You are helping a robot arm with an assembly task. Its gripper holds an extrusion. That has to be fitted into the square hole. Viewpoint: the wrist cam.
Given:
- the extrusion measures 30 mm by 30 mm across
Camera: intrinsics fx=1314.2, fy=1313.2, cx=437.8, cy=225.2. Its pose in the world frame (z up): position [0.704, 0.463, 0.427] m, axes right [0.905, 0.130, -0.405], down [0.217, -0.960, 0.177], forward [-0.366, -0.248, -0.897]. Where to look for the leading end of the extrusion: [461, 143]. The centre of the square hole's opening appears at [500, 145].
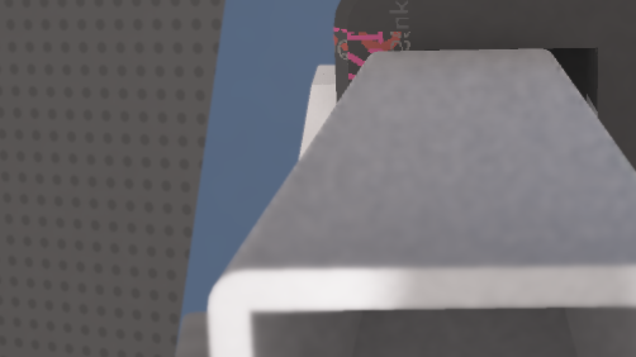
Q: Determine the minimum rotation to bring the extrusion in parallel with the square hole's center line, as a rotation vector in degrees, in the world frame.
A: [1, 0, -1]
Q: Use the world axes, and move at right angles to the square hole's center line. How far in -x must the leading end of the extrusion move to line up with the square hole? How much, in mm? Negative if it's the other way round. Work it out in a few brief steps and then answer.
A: Move right ≈ 6.4 mm, along [0.91, 0.13, -0.38]
Move down in the image ≈ 0.9 mm, along [0.12, -0.99, -0.05]
x: 6.4 × 0.91 + 0.9 × 0.12 = 5.9 mm
=> -5.9
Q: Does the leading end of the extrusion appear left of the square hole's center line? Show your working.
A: Tip at [461, 143], square hole at [500, 145]
Gap along the axis ≈ 3.4 mm
Pushed straight in, it lands at [461, 140]
Its miss has a component of 39.1 px left
Scale that way ≈ 6.15 px/mm
Offset = 39.1 / 6.15 = 6.4 mm
=> Yes
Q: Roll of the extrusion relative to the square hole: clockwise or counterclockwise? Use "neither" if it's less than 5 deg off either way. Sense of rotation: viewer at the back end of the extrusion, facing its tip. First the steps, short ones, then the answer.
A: Across its tip, its midline runs from [367, 145] to [555, 142]
Matched to the square hole, that would run from [367, 145] to [555, 142]
So it's rolled about 0°
=> neither
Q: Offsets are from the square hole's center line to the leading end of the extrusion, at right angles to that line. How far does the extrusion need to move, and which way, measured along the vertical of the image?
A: 0.9 mm toward the bottom
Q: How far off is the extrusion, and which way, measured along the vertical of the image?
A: 0.9 mm toward the top
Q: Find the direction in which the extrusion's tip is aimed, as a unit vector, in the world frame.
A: [-0.39, -0.02, -0.92]
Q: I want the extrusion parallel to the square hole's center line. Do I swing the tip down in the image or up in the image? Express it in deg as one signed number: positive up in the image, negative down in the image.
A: 1
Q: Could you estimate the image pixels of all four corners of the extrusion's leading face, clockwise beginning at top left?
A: [365, 51], [555, 48], [554, 233], [370, 236]
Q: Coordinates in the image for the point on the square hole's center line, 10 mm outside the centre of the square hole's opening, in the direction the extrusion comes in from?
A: [501, 157]
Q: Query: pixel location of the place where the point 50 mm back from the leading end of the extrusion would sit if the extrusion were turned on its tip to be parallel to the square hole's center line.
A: [458, 219]
